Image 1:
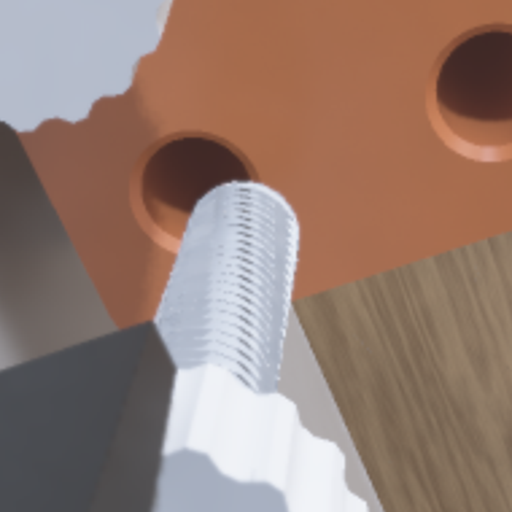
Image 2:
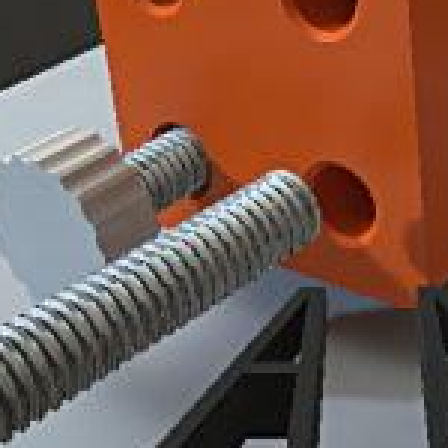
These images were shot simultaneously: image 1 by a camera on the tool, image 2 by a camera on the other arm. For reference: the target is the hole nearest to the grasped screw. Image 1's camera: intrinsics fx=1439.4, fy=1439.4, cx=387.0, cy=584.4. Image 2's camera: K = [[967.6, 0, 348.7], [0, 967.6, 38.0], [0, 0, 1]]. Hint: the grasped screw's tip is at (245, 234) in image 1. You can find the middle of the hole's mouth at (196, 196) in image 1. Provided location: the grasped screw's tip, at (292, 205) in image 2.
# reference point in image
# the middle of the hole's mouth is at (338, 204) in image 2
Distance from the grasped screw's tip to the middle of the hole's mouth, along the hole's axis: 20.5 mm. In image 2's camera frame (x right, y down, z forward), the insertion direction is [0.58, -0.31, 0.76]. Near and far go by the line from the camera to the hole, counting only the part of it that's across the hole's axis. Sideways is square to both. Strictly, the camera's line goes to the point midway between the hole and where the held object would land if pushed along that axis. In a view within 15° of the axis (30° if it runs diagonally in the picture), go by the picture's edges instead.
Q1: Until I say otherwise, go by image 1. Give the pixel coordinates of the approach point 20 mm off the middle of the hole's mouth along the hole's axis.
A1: (187, 241)

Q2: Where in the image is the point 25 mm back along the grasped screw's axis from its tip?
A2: (231, 287)

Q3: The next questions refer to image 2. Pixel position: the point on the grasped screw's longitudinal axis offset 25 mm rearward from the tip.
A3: (216, 252)

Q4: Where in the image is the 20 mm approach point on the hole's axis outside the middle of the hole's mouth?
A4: (292, 239)

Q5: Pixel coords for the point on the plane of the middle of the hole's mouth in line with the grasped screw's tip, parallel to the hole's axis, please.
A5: (341, 171)

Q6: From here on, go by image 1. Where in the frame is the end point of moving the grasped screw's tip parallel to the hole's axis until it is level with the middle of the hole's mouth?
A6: (250, 187)

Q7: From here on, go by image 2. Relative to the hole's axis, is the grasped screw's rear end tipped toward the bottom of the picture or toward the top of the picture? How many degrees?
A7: 3° up

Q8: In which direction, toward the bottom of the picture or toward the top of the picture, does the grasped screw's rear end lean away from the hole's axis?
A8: Up

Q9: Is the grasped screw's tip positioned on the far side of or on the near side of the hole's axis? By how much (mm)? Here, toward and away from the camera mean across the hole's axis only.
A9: 8.1 mm to the near side

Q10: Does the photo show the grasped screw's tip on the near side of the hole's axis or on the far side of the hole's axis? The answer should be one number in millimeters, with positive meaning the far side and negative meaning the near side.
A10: -8.1

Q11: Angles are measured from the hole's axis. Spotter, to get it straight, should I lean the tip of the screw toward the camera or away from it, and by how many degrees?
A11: Away from the camera, 4°

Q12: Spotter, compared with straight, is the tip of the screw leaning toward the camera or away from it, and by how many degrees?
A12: Toward the camera, 4°

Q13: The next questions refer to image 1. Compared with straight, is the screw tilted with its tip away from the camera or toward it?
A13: It's tilted with its tip away from the camera.

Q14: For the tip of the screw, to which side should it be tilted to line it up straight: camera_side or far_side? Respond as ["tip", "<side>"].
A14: ["tip", "camera_side"]

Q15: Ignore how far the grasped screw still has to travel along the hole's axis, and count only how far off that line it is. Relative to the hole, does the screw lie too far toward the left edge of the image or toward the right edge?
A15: It lies too far toward the right edge.

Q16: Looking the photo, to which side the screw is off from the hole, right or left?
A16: Right
